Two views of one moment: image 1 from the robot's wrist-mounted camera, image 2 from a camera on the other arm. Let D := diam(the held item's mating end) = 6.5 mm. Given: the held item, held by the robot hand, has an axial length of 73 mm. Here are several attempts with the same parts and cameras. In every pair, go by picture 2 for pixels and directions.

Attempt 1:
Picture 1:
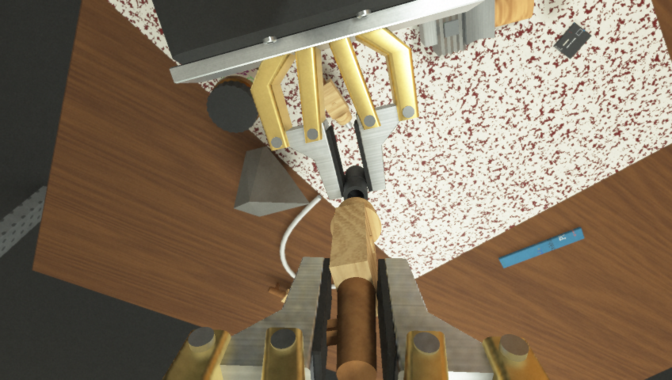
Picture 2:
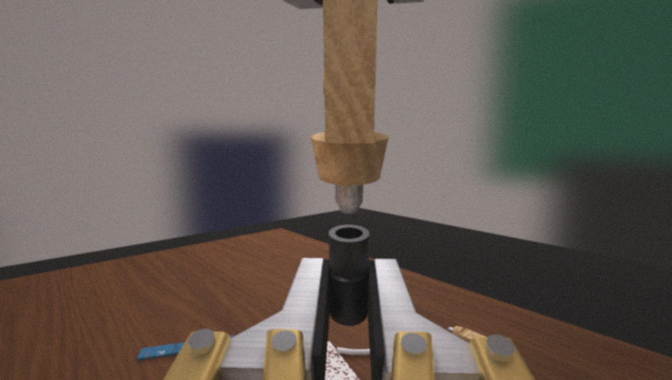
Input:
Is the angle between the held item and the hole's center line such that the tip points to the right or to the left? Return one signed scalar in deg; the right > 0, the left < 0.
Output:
0

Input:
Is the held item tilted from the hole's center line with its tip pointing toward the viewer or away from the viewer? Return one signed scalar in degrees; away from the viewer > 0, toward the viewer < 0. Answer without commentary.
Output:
0

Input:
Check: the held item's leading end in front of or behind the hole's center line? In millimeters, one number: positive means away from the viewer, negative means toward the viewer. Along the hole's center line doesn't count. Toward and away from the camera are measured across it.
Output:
0
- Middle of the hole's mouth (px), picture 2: (349, 232)
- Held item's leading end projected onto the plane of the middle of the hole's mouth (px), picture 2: (349, 232)
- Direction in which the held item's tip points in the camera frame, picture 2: [0.01, 0.95, 0.30]

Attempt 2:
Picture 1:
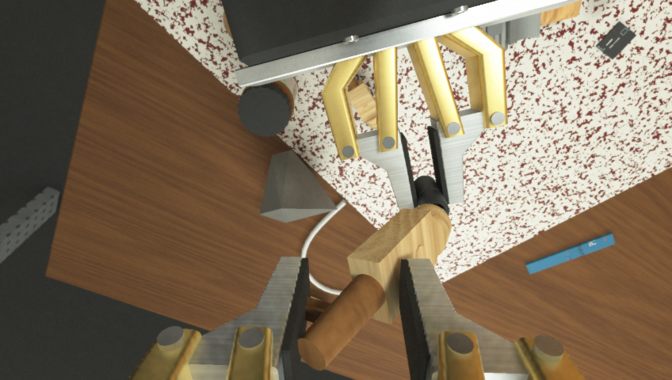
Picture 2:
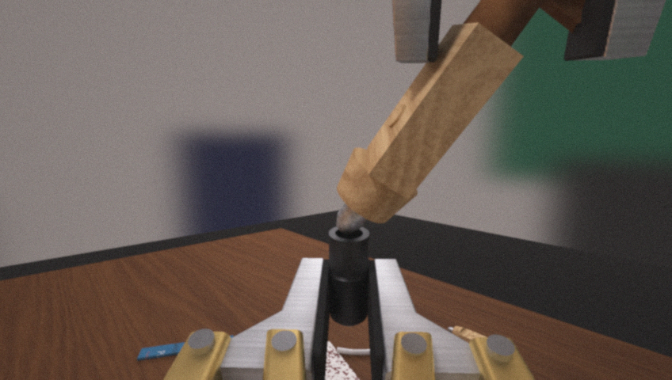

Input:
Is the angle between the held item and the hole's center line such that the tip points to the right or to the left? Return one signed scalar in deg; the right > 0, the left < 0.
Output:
-32

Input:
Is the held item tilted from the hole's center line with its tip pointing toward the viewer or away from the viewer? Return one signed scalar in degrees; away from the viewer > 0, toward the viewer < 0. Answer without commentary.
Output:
8

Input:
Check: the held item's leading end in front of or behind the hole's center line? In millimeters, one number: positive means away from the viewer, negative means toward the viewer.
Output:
0
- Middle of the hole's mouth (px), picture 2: (349, 232)
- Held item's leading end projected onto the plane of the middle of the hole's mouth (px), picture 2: (343, 232)
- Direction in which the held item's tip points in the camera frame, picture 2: [-0.53, 0.76, 0.38]

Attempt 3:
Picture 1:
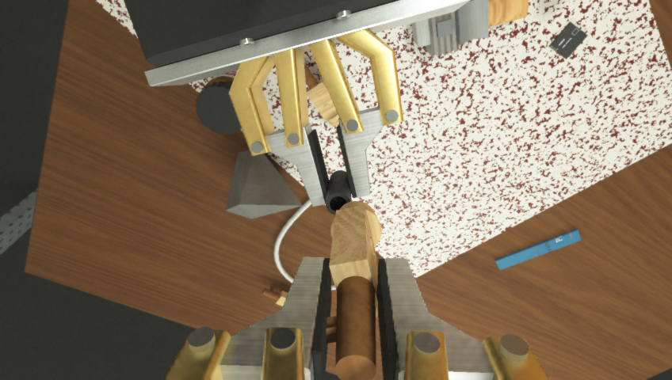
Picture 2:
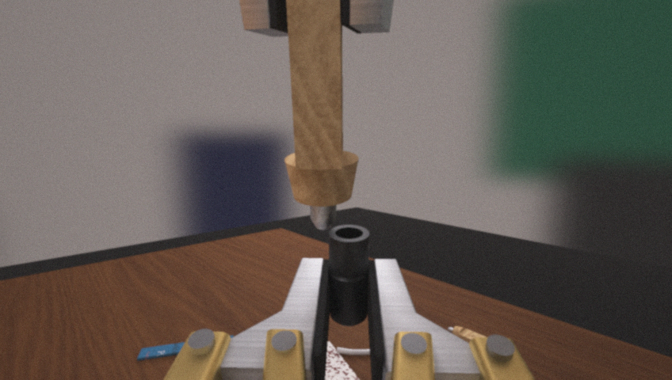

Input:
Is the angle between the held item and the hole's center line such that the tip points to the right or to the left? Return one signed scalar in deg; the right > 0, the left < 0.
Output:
0

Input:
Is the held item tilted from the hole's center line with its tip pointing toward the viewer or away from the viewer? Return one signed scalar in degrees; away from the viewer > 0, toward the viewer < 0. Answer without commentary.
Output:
3

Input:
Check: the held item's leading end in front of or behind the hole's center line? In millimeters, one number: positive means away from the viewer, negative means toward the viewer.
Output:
3
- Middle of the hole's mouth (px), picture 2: (349, 232)
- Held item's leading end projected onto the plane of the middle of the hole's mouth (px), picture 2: (323, 227)
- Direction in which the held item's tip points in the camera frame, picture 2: [0.01, 0.94, 0.35]

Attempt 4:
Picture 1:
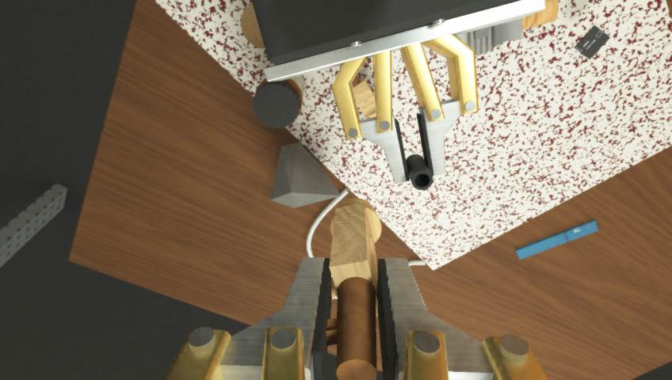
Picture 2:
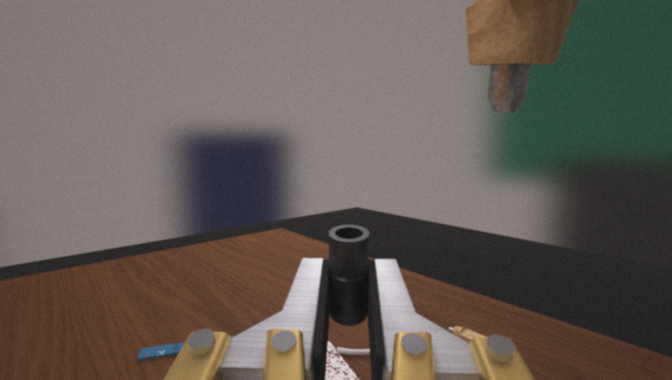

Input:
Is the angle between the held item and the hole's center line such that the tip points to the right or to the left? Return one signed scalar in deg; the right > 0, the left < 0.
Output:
0

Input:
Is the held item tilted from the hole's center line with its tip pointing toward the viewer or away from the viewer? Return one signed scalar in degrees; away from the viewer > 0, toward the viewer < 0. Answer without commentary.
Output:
1

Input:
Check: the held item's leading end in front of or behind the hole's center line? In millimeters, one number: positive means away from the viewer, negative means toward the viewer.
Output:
-3
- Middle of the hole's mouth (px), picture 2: (349, 232)
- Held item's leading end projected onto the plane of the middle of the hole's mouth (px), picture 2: (484, 252)
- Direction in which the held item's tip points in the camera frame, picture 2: [0.01, 0.95, 0.31]

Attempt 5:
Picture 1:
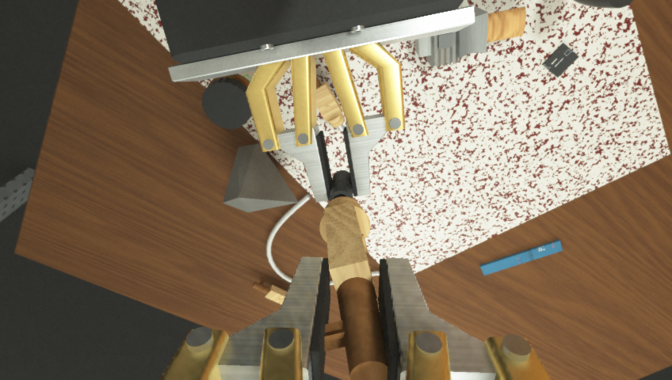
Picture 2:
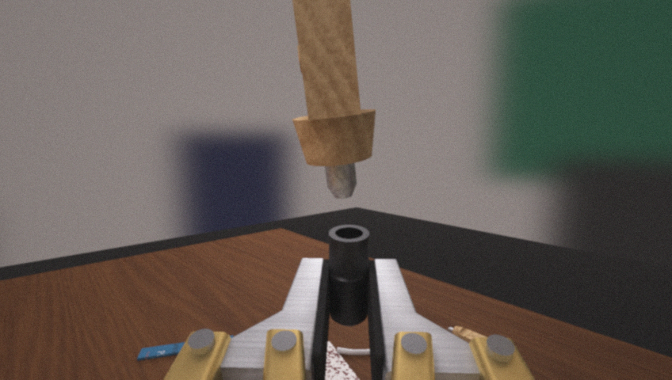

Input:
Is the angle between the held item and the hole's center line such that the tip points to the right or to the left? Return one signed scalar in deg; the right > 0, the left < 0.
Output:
6

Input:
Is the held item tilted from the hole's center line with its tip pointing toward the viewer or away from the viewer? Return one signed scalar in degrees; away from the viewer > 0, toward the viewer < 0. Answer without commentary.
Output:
-2

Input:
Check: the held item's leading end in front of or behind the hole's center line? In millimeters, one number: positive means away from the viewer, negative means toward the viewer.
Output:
-5
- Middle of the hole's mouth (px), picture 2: (349, 232)
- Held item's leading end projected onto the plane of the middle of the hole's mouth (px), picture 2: (343, 241)
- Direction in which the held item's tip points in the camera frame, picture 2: [0.12, 0.96, 0.27]

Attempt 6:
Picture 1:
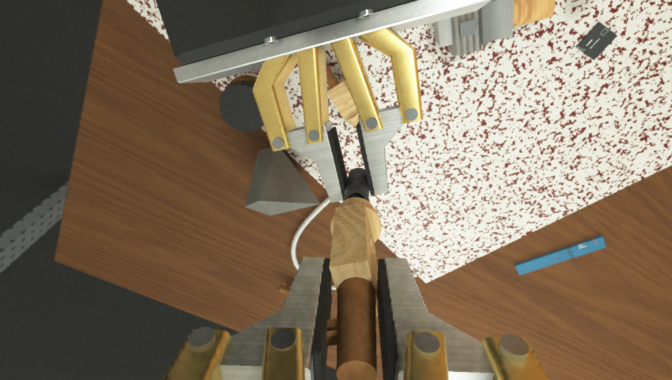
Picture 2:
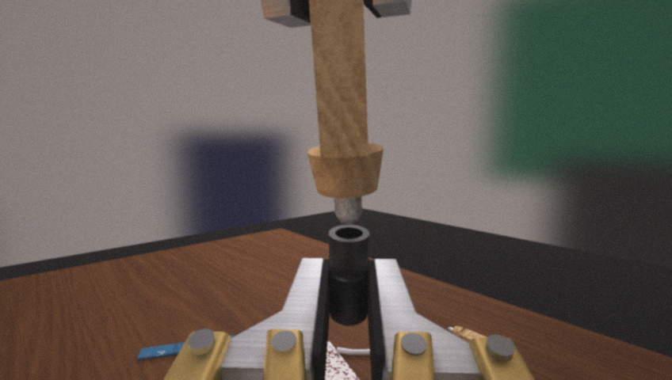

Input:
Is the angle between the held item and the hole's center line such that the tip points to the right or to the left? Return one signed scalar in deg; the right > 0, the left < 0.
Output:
3

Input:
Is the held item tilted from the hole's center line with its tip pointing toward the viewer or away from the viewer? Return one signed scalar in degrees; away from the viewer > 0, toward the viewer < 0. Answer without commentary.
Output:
-1

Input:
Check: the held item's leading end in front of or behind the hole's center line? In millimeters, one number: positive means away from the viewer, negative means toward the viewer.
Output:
0
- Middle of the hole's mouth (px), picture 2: (349, 232)
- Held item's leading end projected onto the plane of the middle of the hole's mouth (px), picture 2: (349, 232)
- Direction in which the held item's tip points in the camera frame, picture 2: [0.06, 0.96, 0.29]
